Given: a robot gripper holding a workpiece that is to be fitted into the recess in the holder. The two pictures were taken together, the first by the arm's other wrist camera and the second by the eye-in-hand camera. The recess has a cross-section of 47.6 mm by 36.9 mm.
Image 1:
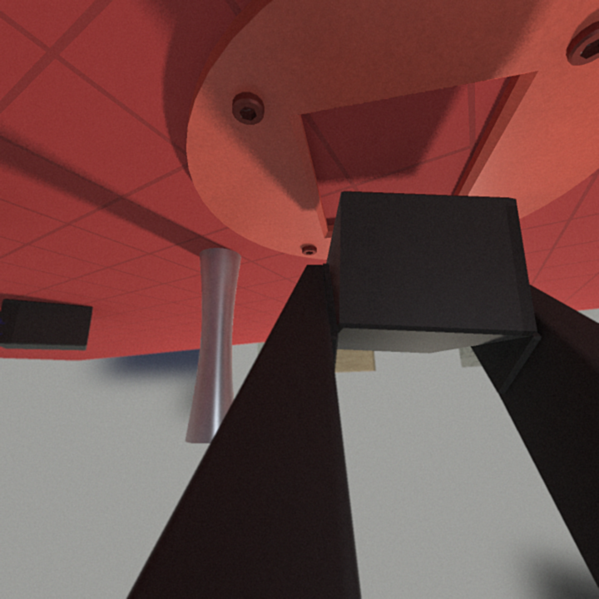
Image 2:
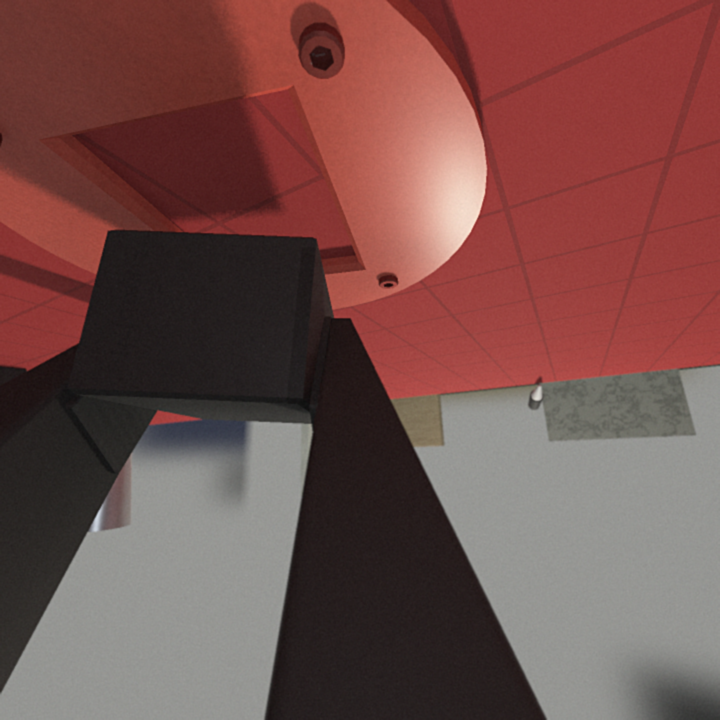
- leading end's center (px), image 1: (394, 240)
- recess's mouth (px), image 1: (392, 185)
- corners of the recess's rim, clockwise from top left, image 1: (299, 121), (522, 81), (447, 222), (328, 235)
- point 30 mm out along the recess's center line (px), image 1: (407, 304)
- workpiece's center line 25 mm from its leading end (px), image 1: (398, 342)
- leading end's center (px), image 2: (253, 289)
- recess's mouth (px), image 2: (247, 222)
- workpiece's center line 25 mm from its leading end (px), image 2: (237, 411)
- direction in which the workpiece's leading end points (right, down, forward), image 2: [0.04, -0.96, 0.26]
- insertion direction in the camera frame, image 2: [-0.03, -0.96, 0.28]
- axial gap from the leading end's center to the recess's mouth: 13 mm
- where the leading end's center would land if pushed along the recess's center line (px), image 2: (256, 236)
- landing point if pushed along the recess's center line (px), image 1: (389, 196)

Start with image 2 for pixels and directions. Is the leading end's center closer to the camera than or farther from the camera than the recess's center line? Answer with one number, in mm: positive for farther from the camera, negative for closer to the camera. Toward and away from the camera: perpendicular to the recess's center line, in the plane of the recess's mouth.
5

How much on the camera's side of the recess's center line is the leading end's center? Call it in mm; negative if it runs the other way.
-5

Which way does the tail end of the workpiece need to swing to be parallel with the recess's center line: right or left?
right

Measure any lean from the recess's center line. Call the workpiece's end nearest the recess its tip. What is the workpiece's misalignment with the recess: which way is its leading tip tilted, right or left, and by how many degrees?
Right, 4 degrees

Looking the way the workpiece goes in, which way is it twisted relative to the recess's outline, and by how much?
Clockwise, 11°

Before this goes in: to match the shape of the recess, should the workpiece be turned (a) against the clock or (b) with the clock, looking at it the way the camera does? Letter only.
a

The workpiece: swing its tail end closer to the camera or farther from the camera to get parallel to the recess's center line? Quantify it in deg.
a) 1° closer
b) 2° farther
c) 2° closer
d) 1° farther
c

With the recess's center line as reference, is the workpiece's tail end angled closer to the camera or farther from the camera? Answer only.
farther

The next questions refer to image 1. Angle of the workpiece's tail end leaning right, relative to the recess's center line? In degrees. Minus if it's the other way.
-4

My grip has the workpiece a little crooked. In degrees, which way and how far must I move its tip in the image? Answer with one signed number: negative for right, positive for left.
4°
